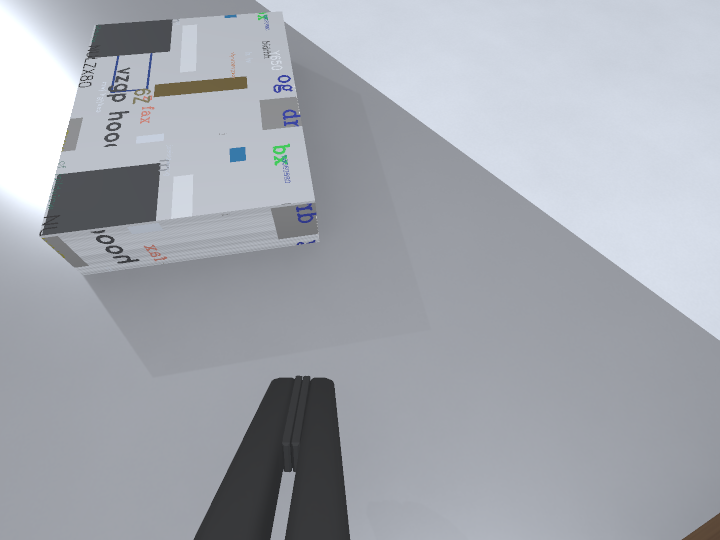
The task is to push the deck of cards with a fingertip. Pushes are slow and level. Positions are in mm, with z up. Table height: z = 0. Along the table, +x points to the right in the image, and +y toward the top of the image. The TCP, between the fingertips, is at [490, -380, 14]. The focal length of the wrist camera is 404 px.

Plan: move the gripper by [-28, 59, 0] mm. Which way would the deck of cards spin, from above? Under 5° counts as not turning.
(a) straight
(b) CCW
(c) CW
a
